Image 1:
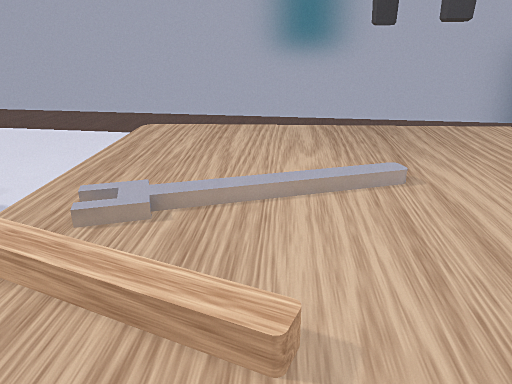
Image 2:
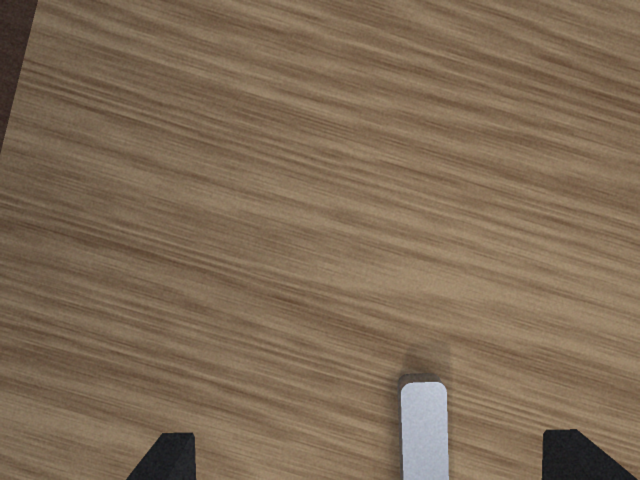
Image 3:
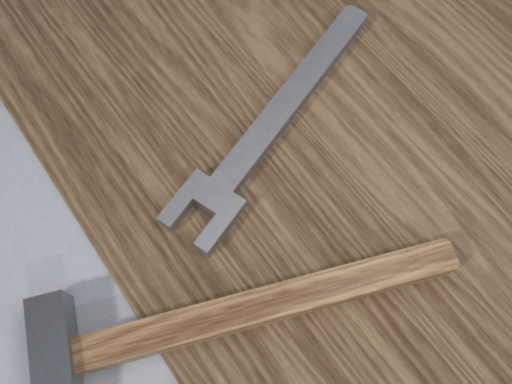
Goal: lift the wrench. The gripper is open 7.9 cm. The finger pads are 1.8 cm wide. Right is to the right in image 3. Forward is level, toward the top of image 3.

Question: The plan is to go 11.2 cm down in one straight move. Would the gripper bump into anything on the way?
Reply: Yes
